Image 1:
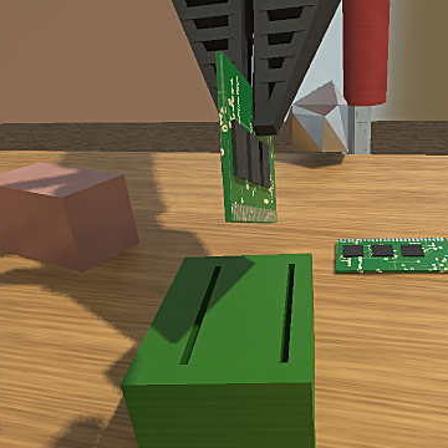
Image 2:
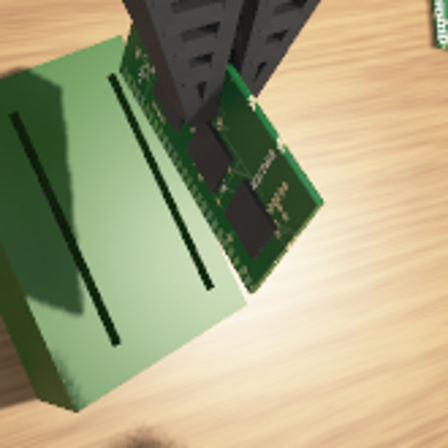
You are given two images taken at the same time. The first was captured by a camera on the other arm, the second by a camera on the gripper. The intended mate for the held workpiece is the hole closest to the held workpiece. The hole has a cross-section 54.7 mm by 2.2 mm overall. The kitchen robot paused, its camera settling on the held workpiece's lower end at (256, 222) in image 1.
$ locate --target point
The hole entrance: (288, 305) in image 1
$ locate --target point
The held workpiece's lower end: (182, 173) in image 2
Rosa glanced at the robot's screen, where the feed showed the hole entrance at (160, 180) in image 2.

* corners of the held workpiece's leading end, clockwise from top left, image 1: (226, 222), (233, 222), (276, 223), (271, 223)
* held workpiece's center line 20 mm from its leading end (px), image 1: (252, 146)
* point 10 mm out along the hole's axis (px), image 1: (286, 275)
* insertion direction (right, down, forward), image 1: [0.06, 0.86, 0.51]
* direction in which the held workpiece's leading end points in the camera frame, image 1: [0.04, 0.99, 0.14]
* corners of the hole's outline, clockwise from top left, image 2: (107, 76), (114, 73), (214, 286), (206, 290)
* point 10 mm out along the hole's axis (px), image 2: (177, 173)
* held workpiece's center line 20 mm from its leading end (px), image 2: (206, 116)
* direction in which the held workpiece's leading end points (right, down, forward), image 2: [-0.21, 0.60, 0.77]
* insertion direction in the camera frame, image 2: [-0.41, 0.28, 0.87]
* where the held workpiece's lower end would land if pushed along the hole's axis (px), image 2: (134, 192)
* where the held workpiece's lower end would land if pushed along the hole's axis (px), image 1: (264, 305)
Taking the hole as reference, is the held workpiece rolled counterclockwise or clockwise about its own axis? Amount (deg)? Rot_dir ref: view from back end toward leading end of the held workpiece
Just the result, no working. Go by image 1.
5° clockwise
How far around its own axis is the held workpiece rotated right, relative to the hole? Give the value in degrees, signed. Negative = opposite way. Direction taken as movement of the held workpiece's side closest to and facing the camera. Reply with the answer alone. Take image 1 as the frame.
-5
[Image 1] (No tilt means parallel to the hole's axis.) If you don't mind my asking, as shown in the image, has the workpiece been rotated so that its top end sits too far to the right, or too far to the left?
Its top end sits 2° too far to the right.
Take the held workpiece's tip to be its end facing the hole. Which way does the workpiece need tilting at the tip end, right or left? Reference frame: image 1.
Right
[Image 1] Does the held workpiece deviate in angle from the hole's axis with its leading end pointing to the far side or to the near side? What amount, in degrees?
22° to the near side
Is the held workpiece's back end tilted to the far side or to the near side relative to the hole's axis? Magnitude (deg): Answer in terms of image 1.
22° to the far side
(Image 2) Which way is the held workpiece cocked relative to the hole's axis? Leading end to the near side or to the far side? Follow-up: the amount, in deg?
2° to the far side
